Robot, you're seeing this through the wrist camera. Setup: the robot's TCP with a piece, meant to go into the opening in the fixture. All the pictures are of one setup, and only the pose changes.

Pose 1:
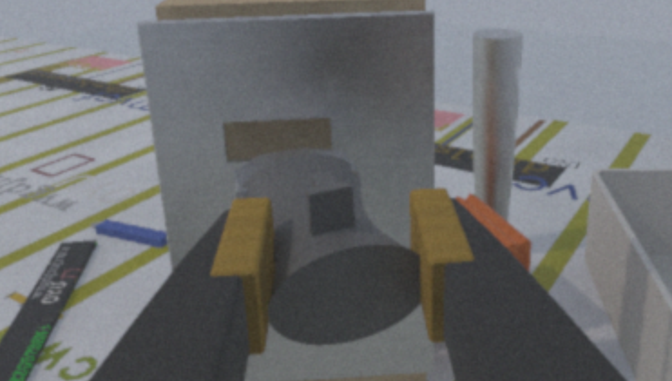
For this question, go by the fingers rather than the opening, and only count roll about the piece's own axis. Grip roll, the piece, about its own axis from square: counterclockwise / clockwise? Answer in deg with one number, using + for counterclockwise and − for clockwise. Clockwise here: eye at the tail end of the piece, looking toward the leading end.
2
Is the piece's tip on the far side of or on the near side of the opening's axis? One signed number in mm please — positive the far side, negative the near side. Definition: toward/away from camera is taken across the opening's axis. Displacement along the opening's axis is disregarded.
1
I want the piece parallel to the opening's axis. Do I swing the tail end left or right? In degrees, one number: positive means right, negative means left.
-14
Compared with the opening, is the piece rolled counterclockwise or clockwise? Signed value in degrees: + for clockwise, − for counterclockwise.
-2

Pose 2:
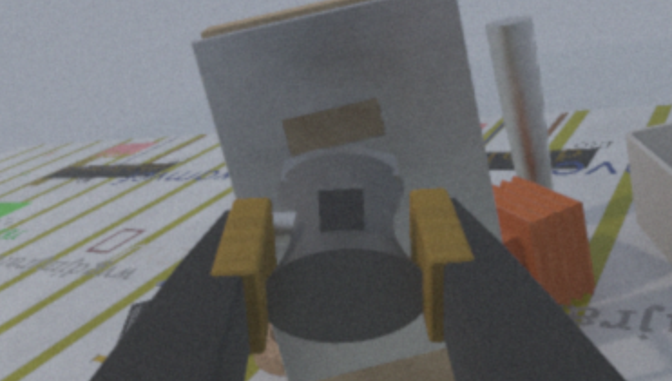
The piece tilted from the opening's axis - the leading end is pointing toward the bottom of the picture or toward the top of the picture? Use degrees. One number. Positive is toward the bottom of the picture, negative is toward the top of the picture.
-6
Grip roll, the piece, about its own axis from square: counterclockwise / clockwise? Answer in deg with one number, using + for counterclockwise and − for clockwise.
0
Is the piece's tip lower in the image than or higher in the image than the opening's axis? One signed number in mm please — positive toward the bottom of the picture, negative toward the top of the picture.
2
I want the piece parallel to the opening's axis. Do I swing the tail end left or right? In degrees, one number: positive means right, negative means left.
2
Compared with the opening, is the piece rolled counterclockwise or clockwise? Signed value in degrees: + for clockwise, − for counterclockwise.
10

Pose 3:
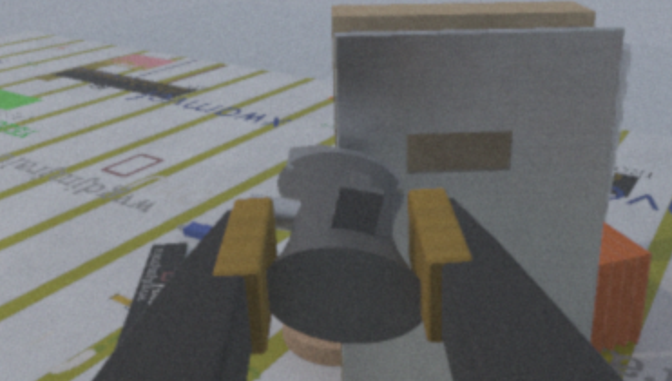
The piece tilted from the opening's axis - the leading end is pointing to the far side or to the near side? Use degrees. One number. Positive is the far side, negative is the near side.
0
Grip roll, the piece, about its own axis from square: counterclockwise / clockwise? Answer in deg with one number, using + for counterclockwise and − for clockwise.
-14
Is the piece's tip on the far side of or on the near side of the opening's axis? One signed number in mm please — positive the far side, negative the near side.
-10
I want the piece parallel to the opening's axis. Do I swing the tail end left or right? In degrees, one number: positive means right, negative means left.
0
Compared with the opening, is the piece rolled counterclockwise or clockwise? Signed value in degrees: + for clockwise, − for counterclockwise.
13

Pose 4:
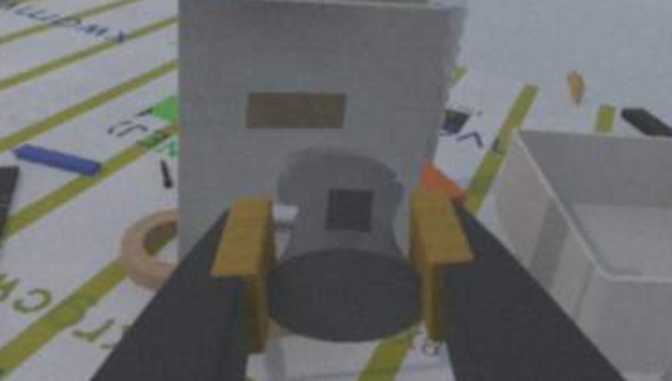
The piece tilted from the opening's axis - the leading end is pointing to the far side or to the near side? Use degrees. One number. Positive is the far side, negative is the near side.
11
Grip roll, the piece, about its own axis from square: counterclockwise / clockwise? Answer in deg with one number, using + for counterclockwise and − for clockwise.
-7
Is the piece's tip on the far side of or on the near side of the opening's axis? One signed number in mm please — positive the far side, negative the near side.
3
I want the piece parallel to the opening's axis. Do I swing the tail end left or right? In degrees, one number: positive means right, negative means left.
7
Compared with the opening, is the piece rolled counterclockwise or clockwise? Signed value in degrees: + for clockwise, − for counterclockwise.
0
